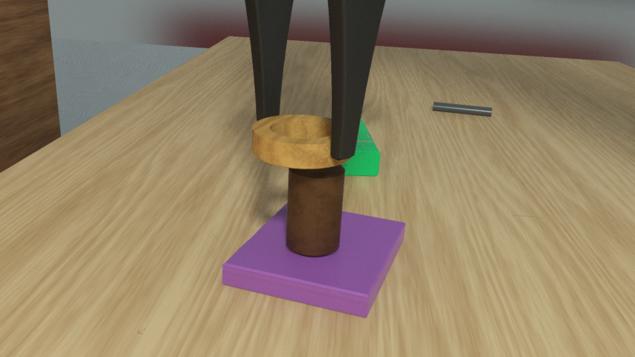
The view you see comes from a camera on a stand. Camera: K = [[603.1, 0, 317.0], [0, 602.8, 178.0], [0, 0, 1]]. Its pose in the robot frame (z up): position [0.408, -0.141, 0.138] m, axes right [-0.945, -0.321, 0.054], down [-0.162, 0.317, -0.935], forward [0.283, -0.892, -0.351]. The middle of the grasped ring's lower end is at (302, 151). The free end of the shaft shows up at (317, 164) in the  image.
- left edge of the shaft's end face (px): (293, 162)
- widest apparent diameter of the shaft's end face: 47 px
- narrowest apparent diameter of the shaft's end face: 16 px
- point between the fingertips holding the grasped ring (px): (302, 142)
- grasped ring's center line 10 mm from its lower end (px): (303, 129)
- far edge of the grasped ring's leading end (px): (303, 136)
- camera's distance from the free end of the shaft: 26.3 cm
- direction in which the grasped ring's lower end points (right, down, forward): [-0.05, 0.93, 0.37]
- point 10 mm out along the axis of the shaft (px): (318, 142)
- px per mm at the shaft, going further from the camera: 0.8
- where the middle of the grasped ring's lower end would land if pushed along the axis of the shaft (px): (301, 165)
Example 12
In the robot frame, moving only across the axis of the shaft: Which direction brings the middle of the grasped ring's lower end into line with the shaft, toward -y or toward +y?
-y
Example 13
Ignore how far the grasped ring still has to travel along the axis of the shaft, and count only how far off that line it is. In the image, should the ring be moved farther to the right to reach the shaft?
Yes
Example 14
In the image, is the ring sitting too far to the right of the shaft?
No
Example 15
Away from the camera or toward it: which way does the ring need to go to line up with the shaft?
away
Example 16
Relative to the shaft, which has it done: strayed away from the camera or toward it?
toward
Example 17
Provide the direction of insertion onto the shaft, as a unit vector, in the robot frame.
[0.00, 0.00, -1.00]
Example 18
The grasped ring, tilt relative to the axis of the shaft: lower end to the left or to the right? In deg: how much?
0 degrees
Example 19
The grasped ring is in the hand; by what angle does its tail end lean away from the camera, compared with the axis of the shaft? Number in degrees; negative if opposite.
-1
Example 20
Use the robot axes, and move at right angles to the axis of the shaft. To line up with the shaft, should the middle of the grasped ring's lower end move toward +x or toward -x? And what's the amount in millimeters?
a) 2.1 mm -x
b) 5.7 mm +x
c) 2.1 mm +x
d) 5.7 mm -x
d
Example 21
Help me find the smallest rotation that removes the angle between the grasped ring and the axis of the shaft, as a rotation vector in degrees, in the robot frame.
[1, 0, 0]
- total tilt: 1 degree
